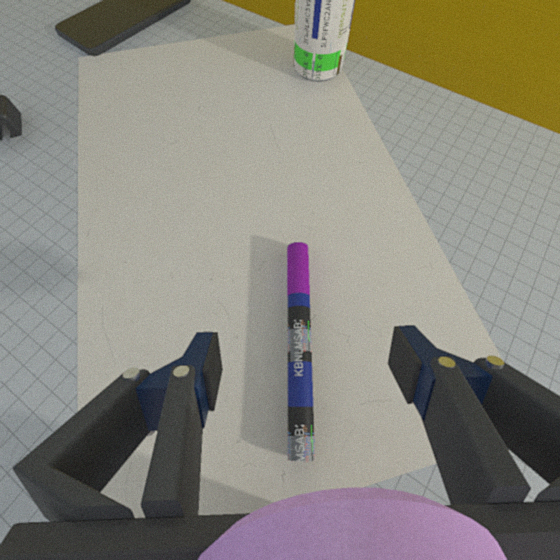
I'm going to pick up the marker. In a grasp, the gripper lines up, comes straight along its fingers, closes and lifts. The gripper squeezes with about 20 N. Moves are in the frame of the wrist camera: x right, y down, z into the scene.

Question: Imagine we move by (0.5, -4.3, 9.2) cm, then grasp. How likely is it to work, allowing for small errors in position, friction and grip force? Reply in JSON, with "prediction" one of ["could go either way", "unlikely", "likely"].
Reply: {"prediction": "unlikely"}

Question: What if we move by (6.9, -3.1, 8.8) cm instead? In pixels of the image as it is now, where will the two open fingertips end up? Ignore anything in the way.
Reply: (347, 275) and (444, 272)

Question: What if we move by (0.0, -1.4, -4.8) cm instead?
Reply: (180, 338) and (464, 329)

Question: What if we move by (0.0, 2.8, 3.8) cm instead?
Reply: (235, 386) and (363, 382)

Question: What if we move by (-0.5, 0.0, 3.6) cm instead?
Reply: (224, 334) and (354, 330)

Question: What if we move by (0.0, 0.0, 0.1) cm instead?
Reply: (221, 350) and (389, 344)

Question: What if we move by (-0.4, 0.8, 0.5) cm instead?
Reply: (212, 368) and (375, 363)

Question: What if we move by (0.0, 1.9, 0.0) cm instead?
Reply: (220, 398) and (390, 392)

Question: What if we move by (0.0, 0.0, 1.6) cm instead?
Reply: (227, 342) and (376, 337)
